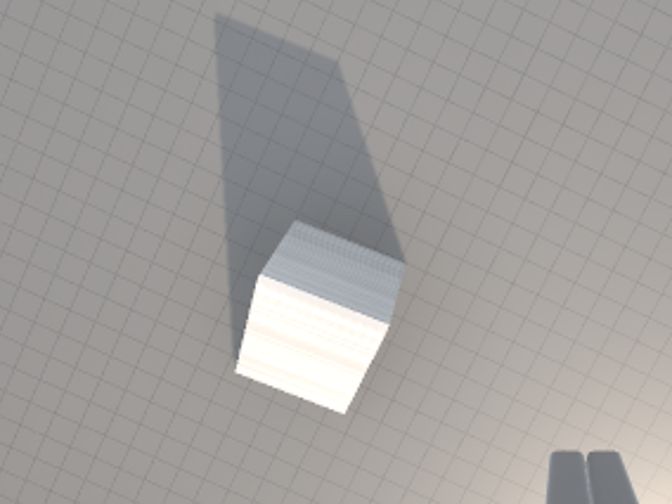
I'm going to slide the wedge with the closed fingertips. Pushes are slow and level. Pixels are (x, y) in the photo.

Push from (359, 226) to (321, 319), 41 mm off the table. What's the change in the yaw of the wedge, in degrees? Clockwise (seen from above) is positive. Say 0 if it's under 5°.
0

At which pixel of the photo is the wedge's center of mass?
(320, 315)

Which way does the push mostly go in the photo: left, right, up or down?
down
